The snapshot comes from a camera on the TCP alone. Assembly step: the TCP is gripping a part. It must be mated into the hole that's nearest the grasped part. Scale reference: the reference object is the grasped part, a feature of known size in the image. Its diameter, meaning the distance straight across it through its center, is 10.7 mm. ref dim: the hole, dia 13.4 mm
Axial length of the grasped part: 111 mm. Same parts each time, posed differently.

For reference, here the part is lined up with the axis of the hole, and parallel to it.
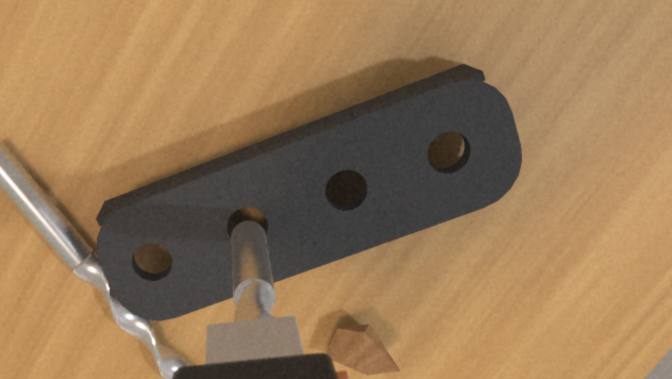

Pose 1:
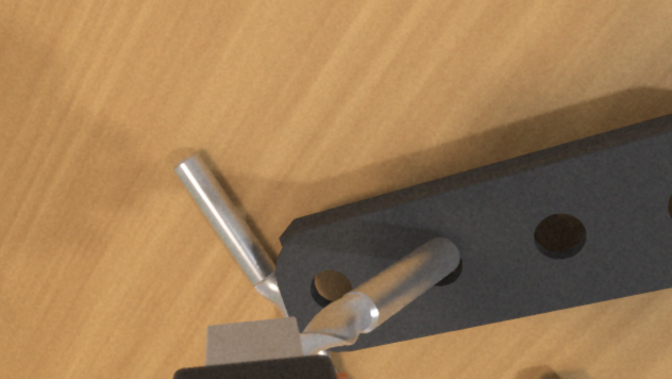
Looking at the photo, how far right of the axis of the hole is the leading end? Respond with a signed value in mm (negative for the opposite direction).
0.7
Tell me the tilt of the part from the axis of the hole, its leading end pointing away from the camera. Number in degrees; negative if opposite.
-2
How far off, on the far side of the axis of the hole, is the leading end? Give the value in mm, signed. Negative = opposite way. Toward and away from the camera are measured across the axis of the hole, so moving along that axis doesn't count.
-4.9
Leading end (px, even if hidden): (443, 254)
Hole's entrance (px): (438, 265)
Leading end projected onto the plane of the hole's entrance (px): (444, 249)
